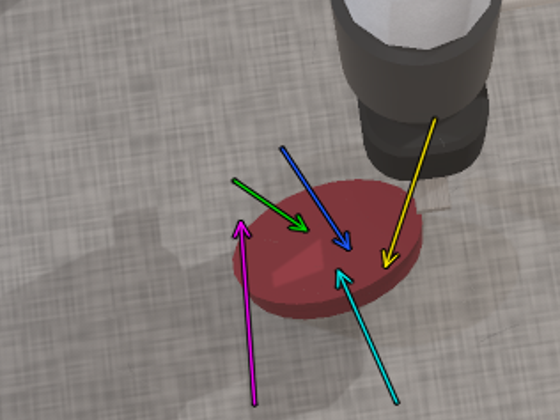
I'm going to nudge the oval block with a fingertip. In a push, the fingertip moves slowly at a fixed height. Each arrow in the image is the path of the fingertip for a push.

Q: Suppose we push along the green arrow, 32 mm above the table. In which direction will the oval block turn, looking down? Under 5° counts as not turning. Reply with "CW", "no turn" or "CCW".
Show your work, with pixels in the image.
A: The push goes from [234, 180] to [305, 229].
In the image, it goes mostly right.
The center of mass is at [331, 251]. Projected to the push's height, it's at [329, 246].
The push's line passes through the center of mass.
Pushing right, through the center of mass, slides it with almost no turn.
Answer: no turn
